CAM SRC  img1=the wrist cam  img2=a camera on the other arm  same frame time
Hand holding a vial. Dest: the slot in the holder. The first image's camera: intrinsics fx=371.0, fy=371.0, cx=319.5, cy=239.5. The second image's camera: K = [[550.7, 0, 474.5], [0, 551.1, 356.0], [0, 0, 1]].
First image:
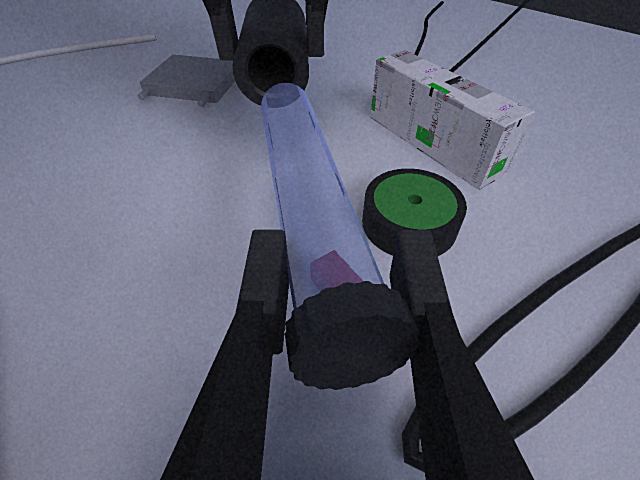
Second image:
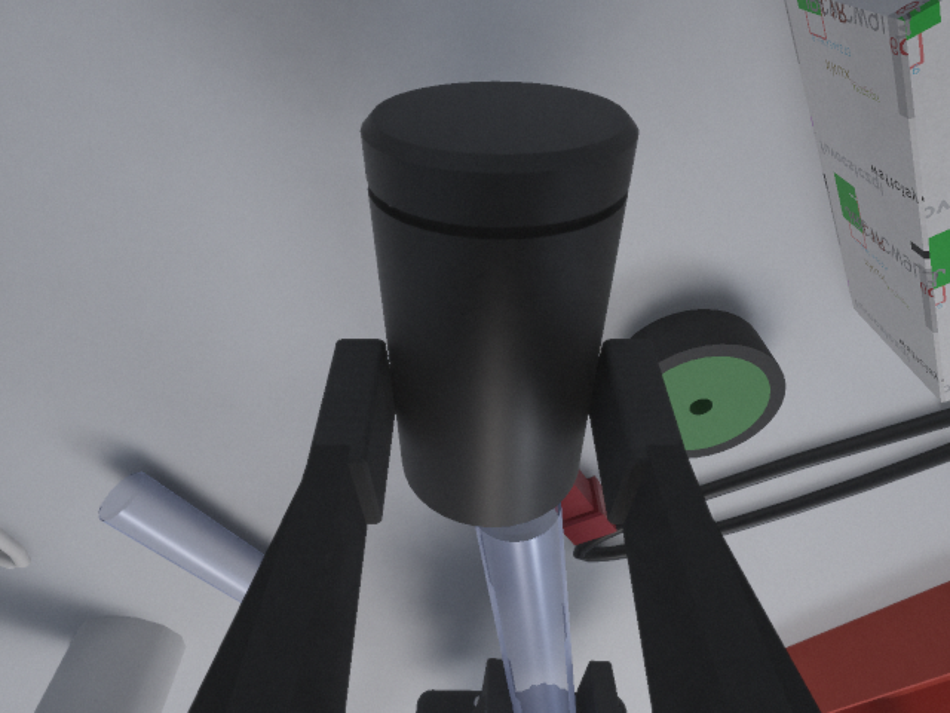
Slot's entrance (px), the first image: [271, 72]
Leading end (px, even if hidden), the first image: [285, 106]
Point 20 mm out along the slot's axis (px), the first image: [269, 94]
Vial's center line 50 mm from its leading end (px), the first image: [304, 173]
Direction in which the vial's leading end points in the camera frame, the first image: [-0.18, -0.66, 0.73]
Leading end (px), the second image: [515, 501]
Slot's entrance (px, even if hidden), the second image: [490, 451]
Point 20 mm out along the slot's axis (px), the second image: [488, 516]
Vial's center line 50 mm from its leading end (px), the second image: [533, 629]
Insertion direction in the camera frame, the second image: [0.00, -0.78, -0.63]
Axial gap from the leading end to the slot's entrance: 21.3 mm
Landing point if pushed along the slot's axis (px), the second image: [521, 432]
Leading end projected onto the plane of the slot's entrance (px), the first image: [286, 82]

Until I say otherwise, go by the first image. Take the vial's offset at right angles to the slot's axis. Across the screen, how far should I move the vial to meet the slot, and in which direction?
6.6 mm to the left

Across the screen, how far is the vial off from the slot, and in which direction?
6.6 mm to the right

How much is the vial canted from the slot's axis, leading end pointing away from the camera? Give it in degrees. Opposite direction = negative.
+6

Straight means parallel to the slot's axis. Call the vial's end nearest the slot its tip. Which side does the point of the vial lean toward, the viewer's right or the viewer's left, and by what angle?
The viewer's left, 7°

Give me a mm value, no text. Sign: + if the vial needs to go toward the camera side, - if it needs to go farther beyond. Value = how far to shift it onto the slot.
3.7

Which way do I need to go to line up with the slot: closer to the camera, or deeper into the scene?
Closer to the camera.

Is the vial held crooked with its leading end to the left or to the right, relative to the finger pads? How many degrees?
Left, 12°
